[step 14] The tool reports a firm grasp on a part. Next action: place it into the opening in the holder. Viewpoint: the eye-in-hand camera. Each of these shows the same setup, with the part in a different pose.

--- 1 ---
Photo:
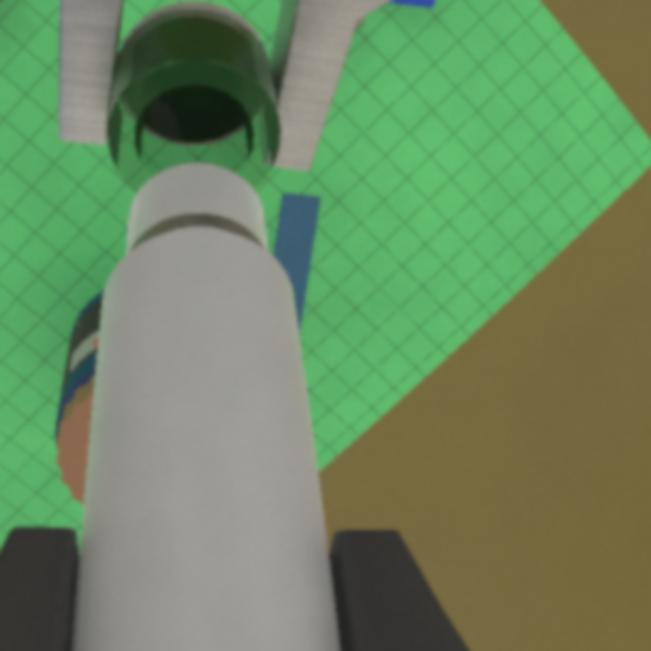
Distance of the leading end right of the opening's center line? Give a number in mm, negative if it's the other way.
0.0
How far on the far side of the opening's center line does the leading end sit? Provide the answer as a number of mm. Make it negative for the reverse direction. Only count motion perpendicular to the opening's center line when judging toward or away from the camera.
0.0
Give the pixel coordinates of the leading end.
[196, 218]
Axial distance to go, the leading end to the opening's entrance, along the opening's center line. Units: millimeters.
20.9 mm

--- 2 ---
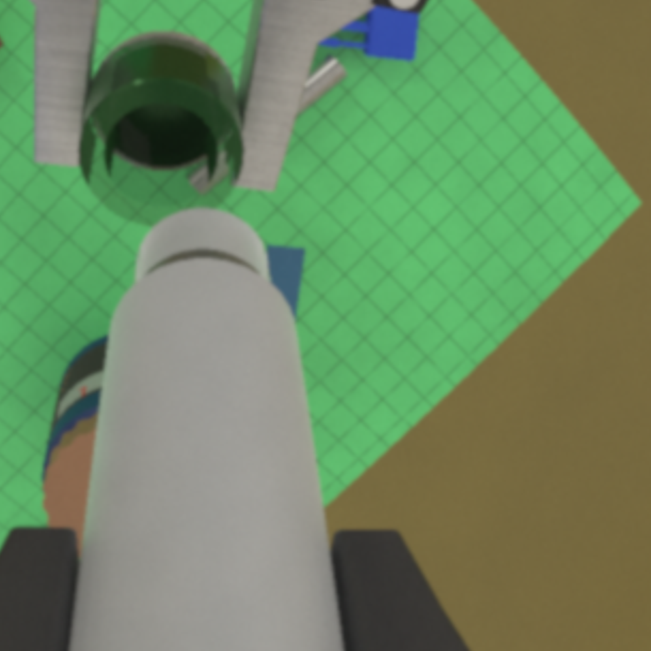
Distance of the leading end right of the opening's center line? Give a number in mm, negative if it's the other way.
+5.6
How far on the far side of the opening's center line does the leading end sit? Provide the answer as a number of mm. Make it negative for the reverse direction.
+3.1
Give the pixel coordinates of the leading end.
[202, 264]
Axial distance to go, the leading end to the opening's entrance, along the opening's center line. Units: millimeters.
26.1 mm

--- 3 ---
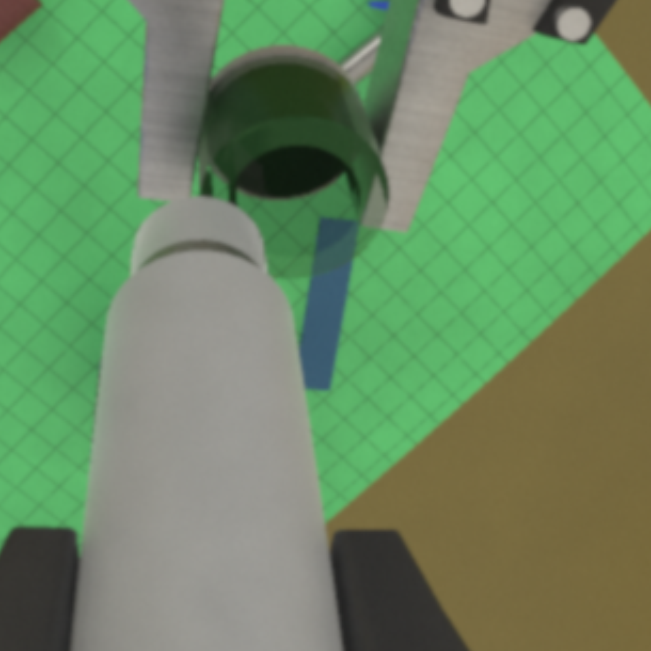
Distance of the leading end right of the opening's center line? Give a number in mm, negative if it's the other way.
-12.9
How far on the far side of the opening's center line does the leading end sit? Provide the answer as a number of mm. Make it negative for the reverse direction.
+3.0
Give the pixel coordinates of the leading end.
[198, 252]
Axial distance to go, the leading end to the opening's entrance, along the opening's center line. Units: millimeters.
4.7 mm

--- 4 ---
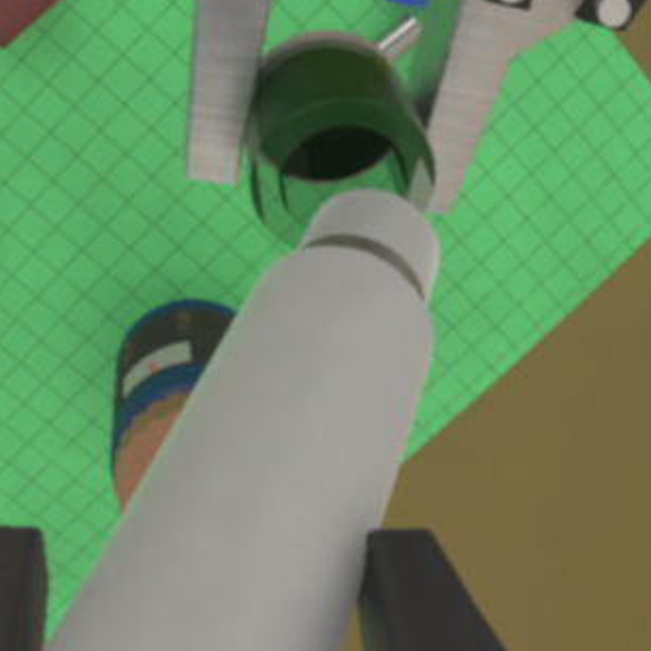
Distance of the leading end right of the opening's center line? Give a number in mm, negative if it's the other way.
+1.7
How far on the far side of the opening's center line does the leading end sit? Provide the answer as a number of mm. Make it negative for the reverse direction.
+3.3
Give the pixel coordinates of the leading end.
[374, 246]
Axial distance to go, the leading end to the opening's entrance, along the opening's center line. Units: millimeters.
10.6 mm
